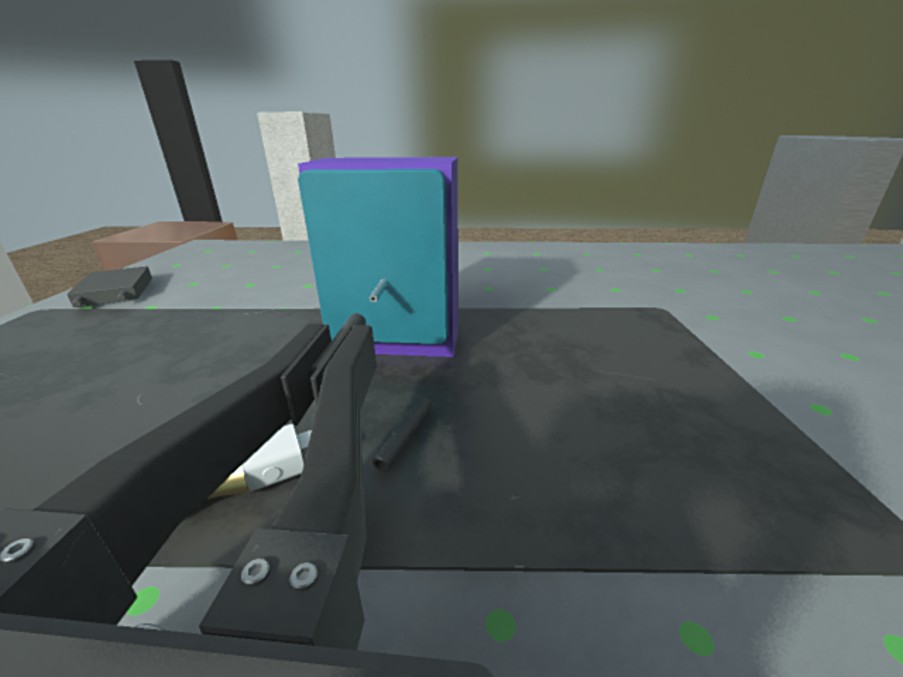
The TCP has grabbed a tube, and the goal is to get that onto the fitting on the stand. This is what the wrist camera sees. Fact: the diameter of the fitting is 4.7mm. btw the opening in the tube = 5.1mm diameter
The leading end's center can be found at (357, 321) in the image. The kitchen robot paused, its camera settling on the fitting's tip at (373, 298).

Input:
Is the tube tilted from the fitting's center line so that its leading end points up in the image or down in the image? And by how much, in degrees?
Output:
Hard to tell from this view: probably between 18° up and 28° down. I'd look again from closer, or from another side.
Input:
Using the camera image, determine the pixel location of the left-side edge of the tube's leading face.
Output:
(349, 320)
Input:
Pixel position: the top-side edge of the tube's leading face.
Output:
(356, 312)
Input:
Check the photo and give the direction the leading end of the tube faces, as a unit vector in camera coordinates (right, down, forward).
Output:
[0.09, -0.46, 0.88]
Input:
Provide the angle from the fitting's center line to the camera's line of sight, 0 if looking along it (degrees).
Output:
27
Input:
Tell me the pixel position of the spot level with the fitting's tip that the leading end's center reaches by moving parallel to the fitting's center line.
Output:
(373, 298)
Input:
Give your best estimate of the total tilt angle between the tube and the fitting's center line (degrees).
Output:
0
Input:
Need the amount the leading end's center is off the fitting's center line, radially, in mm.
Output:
0.0
